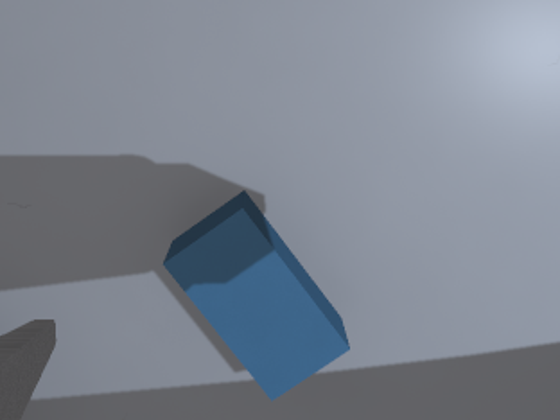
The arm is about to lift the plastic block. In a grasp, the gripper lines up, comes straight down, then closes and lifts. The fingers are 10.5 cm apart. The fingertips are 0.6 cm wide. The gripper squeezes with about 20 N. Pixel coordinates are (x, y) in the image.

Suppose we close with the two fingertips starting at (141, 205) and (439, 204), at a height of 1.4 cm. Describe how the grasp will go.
A finger catches its edge, and pushes it aside.
